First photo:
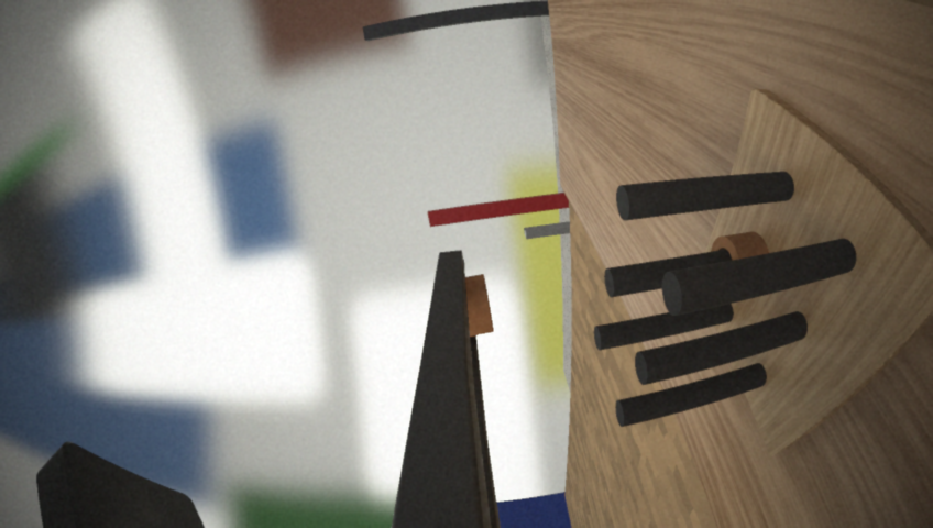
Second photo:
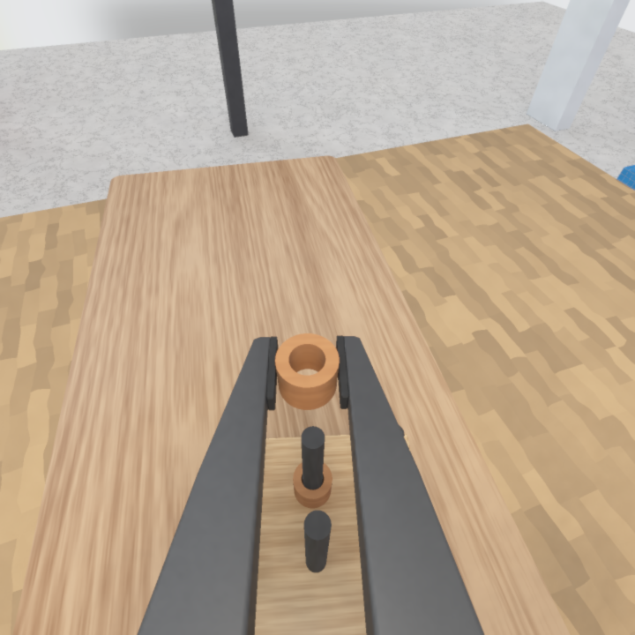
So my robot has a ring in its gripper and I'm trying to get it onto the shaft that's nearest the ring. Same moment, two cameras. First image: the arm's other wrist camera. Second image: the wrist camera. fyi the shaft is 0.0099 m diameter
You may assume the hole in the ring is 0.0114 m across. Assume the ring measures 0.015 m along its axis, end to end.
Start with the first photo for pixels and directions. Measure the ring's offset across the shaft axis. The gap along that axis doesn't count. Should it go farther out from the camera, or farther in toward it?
Farther in toward the camera, 1.9 mm.
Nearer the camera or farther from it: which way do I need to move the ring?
Nearer the camera.
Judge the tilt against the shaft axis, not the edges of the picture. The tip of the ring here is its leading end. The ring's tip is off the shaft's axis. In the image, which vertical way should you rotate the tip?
Down
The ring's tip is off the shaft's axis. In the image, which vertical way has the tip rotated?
Up
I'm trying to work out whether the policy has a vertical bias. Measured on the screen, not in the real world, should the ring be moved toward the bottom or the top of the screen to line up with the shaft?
Top
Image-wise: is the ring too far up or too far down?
Too far down
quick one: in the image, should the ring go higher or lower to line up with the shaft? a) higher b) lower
a
